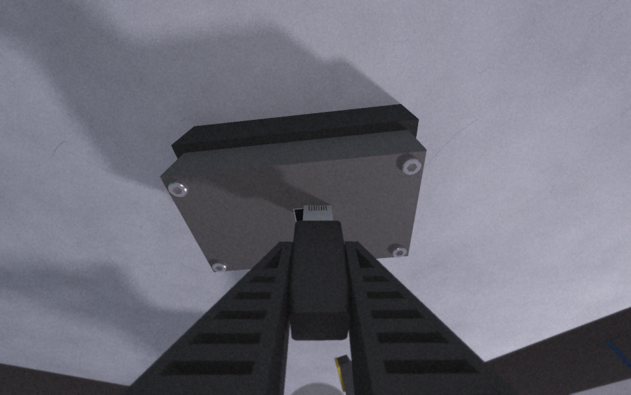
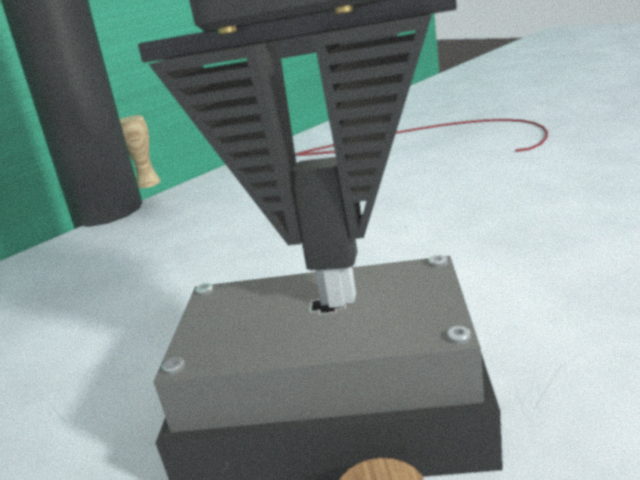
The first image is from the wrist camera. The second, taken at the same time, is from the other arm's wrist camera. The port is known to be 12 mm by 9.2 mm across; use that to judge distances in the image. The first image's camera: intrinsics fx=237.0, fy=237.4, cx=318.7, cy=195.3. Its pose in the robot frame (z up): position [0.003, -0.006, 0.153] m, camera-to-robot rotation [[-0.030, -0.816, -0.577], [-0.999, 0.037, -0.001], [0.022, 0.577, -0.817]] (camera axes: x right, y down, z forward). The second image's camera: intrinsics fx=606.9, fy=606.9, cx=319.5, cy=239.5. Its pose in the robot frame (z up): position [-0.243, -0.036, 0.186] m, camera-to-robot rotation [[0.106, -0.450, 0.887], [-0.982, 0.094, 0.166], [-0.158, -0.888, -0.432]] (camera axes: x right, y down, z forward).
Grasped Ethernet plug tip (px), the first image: (317, 211)
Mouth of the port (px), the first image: (309, 214)
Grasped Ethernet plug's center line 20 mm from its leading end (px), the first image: (318, 243)
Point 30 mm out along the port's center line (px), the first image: (308, 272)
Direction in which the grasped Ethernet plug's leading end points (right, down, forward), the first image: [-0.02, -0.52, 0.86]
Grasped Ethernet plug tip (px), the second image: (338, 299)
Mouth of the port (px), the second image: (328, 304)
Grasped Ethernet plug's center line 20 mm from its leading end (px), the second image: (330, 247)
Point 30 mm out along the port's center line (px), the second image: (314, 227)
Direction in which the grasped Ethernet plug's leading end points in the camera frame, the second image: [0.15, 0.92, 0.37]
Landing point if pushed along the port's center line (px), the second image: (338, 300)
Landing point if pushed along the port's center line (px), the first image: (317, 211)
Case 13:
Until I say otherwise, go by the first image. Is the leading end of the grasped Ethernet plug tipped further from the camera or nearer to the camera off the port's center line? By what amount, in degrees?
4.2° further
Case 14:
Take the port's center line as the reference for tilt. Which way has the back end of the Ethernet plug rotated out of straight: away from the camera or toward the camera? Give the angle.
Toward the camera, 4.2°
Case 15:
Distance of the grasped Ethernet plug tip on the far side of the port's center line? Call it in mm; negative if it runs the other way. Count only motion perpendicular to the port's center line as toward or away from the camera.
-2
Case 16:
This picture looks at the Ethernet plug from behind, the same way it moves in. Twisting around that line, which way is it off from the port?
Clockwise.
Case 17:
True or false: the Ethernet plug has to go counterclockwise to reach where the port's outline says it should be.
True.
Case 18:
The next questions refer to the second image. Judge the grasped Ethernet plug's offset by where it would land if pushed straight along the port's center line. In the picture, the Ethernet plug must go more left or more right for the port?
More left
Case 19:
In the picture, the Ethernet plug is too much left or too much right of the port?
Too much right
